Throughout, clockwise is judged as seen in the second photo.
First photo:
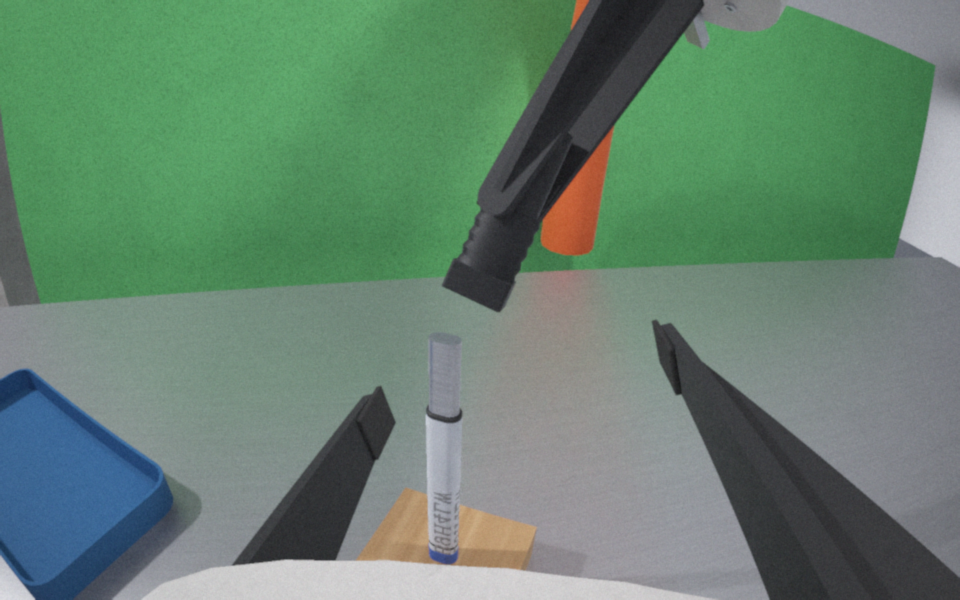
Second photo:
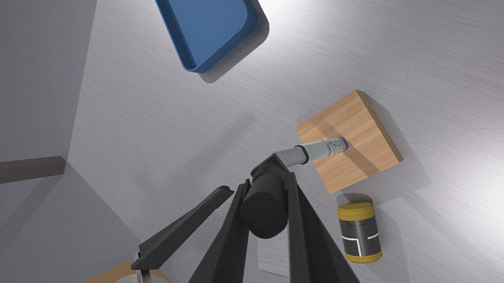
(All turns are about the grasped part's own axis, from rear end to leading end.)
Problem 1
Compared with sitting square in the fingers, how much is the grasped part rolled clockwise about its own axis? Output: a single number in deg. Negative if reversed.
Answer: -23
